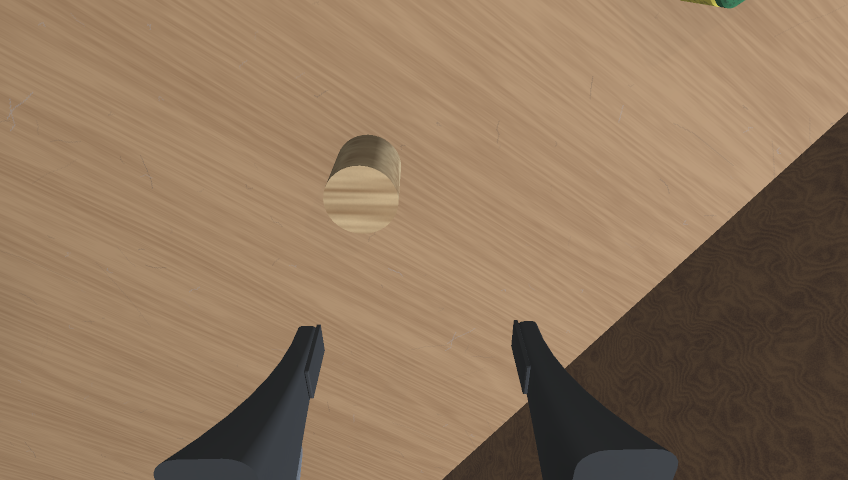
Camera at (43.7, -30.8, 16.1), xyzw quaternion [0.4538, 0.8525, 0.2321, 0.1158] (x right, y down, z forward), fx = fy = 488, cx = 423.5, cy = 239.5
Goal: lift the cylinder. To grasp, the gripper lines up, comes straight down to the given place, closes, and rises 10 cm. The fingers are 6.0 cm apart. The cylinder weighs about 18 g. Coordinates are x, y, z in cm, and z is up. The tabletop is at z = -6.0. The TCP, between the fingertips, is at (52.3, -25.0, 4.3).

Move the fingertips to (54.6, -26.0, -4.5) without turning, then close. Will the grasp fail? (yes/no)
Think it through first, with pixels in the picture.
Open fingertips: (312, 237) and (436, 235)
Their height above the table: 1.5 cm
Way in: clear.
Between the pads: nothing. They close 0.9 cm to the side of it.
Answer: yes

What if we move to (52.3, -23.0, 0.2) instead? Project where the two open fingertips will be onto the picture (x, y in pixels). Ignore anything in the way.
(384, 289) and (533, 286)

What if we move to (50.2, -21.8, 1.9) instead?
(441, 292) and (608, 288)

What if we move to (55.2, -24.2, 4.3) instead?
(303, 400) and (477, 396)
